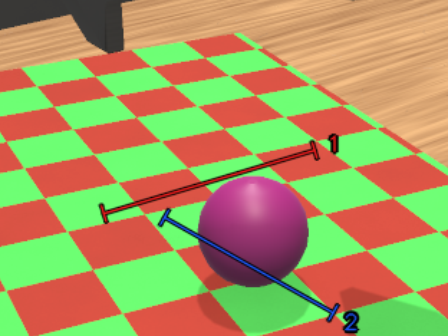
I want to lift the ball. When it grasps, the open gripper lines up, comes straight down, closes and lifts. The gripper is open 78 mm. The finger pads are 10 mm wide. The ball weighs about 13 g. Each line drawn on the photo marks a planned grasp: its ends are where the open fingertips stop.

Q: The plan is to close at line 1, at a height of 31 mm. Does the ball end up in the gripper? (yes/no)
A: no
